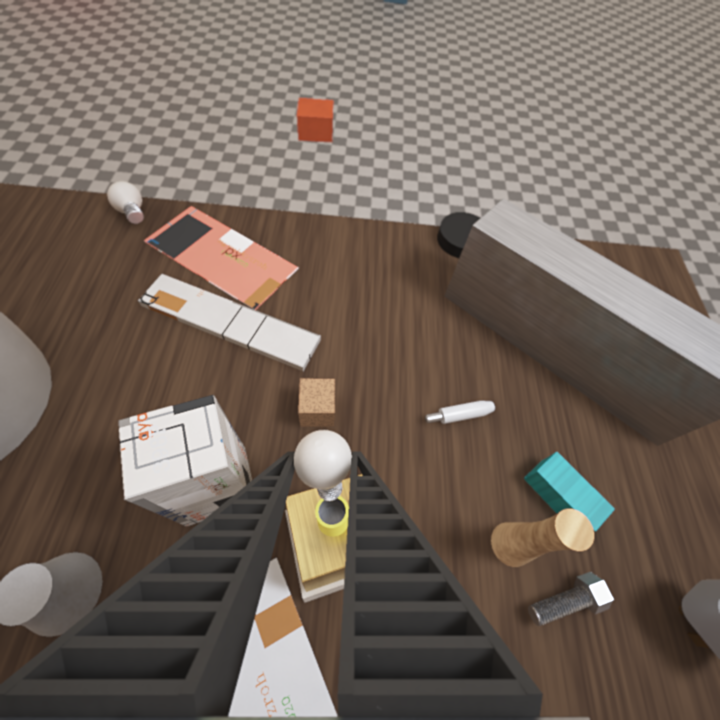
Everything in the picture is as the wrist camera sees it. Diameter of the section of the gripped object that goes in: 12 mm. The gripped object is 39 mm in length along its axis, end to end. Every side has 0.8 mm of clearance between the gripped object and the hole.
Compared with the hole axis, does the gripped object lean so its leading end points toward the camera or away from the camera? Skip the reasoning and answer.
toward
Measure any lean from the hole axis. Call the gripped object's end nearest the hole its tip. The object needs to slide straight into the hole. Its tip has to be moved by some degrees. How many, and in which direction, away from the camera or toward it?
5 degrees, away from the camera.
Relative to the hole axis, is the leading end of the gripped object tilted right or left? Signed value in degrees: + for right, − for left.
3
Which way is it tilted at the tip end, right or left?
right
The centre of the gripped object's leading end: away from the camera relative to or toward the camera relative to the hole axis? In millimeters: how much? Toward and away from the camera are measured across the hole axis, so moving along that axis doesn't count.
away, 5.4 mm
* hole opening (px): (332, 510)
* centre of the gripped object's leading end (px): (330, 489)
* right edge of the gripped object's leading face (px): (342, 487)
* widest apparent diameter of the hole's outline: 28 px
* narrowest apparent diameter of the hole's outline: 27 px
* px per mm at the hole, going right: 2.1
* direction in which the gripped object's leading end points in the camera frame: [0.06, 0.71, 0.70]
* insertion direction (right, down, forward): [-0.01, 0.65, 0.76]
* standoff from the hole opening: 12.7 mm
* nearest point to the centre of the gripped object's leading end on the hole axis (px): (331, 500)
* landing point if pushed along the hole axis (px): (331, 499)
